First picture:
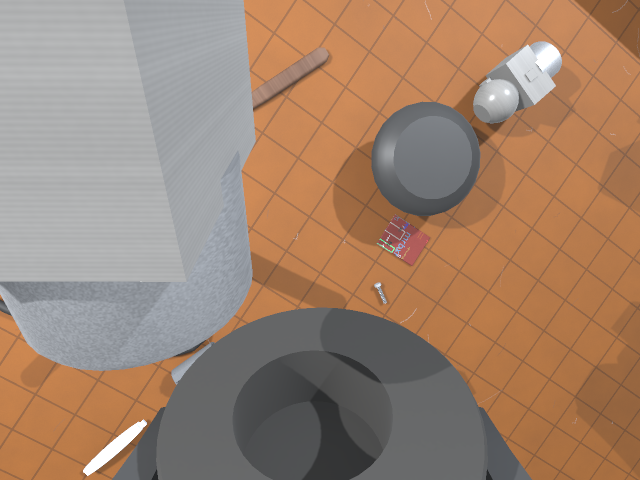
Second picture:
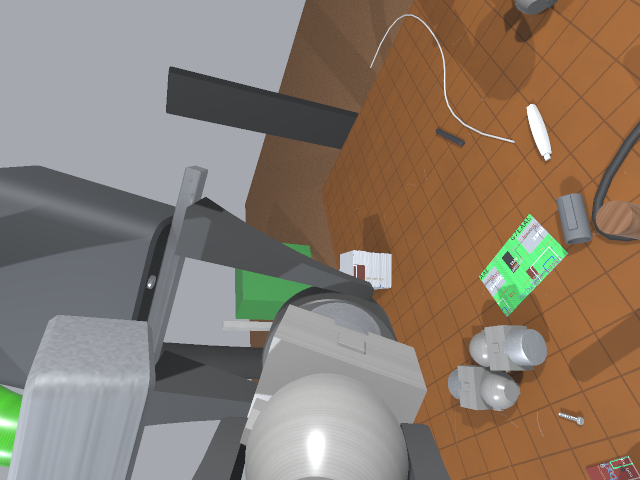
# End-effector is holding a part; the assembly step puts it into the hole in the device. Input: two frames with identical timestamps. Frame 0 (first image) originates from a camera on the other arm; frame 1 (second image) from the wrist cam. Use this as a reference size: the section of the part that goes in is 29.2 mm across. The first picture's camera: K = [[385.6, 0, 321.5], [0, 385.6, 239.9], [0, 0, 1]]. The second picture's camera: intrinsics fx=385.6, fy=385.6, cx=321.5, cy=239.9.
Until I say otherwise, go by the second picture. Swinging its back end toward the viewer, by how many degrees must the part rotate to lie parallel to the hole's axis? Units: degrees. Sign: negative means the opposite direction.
-1

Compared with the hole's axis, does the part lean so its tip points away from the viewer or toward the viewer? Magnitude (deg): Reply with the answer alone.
Away, 1°

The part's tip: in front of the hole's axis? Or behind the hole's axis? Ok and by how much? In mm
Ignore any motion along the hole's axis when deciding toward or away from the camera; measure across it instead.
In front, 23 mm

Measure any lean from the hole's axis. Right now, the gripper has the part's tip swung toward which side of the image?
Right

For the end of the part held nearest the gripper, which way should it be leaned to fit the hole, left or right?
right
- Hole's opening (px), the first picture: (313, 406)
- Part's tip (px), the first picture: (149, 291)
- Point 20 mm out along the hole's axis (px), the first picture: (311, 321)
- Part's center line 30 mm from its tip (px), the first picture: (81, 59)
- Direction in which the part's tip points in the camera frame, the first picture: [0.00, 0.86, 0.52]
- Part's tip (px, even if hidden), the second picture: (338, 342)
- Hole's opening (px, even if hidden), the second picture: (329, 361)
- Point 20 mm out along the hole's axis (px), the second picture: (329, 389)
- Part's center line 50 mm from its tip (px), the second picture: (326, 451)
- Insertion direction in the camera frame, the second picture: [0.03, -0.20, 0.98]
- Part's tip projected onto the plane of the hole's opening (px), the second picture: (337, 309)
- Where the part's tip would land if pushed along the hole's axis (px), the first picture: (183, 427)
